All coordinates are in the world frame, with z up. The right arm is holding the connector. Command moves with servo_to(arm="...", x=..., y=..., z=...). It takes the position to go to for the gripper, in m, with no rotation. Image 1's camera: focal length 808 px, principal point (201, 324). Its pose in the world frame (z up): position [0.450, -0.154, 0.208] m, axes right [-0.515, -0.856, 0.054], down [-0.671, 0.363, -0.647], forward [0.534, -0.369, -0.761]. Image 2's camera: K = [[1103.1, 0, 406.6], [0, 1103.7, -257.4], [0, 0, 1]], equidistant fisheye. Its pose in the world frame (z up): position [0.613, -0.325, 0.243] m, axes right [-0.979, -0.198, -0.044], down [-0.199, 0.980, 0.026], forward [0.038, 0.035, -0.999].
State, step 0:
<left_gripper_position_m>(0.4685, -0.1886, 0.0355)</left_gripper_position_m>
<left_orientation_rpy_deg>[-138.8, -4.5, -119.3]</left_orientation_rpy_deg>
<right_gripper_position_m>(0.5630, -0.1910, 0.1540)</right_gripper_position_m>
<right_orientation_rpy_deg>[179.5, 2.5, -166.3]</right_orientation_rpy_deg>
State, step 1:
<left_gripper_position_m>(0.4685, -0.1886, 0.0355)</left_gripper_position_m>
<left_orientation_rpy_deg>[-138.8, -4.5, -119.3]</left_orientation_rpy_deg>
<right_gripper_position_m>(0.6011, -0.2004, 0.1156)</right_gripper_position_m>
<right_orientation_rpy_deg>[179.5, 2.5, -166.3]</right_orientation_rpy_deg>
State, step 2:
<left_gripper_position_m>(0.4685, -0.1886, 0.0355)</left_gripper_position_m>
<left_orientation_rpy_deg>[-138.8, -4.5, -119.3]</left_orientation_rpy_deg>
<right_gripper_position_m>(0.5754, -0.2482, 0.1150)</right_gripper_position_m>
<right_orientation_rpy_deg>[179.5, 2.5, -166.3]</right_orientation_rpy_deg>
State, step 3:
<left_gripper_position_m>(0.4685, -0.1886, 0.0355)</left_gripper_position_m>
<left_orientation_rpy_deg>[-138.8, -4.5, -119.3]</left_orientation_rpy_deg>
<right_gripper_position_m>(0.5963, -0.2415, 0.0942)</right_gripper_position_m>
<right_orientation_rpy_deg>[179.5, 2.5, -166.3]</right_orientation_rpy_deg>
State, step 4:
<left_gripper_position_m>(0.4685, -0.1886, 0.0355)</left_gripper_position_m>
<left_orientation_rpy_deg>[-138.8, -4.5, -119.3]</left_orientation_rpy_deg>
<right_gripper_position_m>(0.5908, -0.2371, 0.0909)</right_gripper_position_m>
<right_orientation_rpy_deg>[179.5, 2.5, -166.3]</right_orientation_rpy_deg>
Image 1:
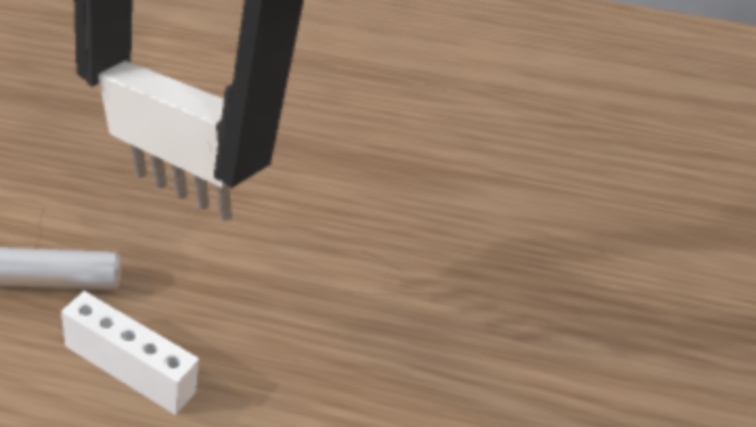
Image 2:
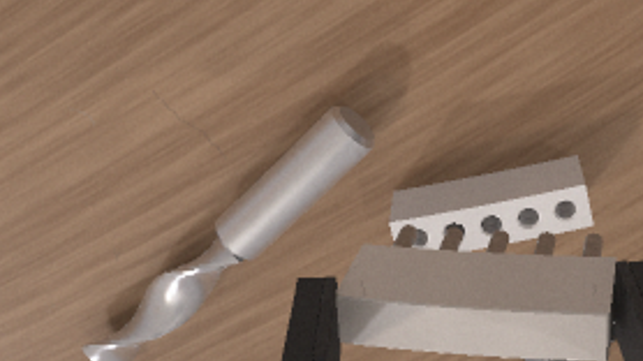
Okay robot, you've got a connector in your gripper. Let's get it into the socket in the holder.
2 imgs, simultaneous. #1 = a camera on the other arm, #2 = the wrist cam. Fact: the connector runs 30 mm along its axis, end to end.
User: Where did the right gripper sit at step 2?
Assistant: (0.5754, -0.2482, 0.1150)
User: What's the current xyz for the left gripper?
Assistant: (0.4685, -0.1886, 0.0355)
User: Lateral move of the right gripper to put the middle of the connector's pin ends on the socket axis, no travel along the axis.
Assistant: servo_to(arm="right", x=0.5870, y=-0.2188, z=0.0909)
